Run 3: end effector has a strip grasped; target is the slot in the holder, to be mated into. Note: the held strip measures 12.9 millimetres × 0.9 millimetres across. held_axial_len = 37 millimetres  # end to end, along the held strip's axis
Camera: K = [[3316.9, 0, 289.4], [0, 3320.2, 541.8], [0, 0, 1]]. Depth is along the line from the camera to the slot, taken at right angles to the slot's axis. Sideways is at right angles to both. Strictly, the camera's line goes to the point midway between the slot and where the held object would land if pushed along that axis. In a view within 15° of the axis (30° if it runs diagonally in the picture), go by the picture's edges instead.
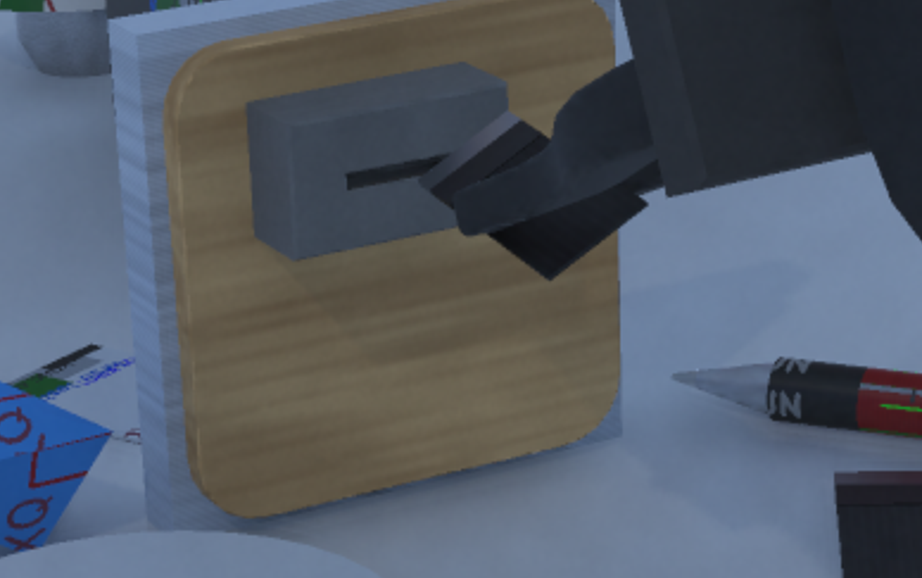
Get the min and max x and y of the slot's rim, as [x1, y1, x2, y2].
[347, 152, 457, 191]
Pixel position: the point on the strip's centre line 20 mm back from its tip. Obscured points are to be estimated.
[533, 196]
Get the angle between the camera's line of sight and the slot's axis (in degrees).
31°
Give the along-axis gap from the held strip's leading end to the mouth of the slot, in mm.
6.1 mm
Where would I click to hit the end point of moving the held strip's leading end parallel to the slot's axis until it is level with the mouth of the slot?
[438, 135]
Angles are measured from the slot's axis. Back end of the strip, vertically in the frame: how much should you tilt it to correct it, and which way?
4°, up
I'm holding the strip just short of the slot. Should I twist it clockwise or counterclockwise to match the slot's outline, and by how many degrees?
Clockwise, 30 degrees.
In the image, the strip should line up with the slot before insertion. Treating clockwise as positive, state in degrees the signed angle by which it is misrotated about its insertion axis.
-30°
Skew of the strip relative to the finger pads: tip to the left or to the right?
Right
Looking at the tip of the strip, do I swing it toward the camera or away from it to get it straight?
Toward
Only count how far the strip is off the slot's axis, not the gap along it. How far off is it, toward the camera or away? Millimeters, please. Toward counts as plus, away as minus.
-2.0 mm
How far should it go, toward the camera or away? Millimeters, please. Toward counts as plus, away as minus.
+2.0 mm
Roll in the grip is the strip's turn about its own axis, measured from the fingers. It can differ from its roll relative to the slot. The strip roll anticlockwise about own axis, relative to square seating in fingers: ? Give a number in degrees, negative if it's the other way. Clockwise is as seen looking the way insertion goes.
29
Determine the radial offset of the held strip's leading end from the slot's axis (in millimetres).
5.8 mm
